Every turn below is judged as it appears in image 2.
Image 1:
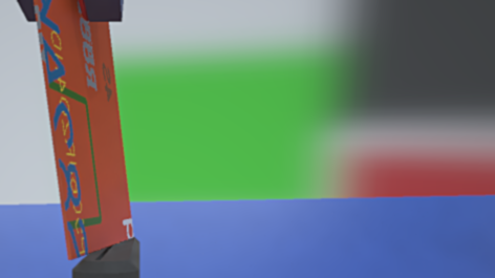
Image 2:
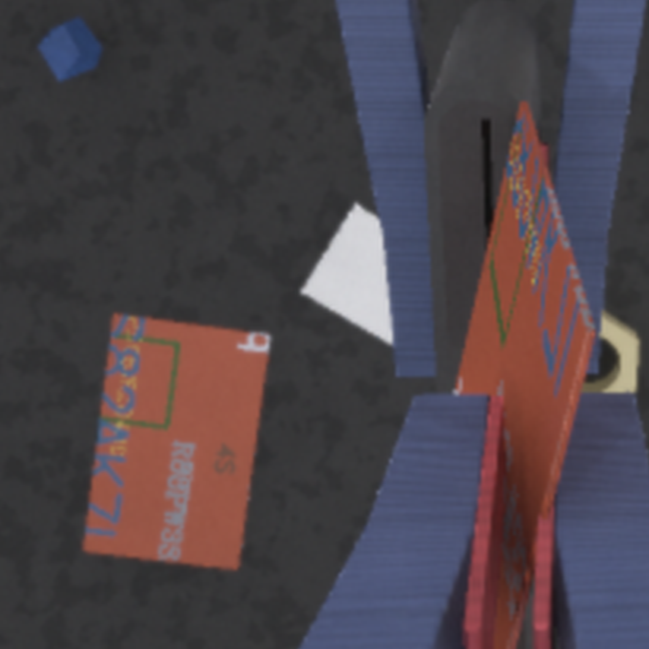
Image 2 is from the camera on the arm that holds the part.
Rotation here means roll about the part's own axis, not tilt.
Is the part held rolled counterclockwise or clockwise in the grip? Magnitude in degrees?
Clockwise, 14°
